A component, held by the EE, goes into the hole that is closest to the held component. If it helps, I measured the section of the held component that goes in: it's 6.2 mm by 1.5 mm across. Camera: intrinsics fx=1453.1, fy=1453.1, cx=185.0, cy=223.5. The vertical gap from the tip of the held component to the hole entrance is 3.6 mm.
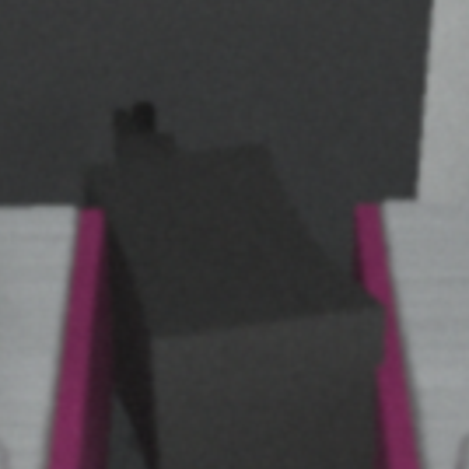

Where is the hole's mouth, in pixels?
(143, 132)
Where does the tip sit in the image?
(121, 137)
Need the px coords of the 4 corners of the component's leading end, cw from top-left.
(110, 108), (127, 106), (131, 165), (115, 167)
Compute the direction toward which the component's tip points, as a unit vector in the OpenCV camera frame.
[-0.21, -0.40, 0.89]
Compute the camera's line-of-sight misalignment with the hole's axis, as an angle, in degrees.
29 degrees
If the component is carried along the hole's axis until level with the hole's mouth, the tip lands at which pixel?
(120, 119)
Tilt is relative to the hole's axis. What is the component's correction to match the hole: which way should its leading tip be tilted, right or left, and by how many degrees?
Right, 9 degrees
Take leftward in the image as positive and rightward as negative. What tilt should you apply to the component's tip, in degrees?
-9°
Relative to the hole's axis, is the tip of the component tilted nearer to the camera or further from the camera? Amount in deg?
further, 7 degrees
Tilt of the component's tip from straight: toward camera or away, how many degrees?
Away, 7°
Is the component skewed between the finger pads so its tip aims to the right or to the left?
left
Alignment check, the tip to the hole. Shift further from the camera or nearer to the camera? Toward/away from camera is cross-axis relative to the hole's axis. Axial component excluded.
further
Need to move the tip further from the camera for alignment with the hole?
yes
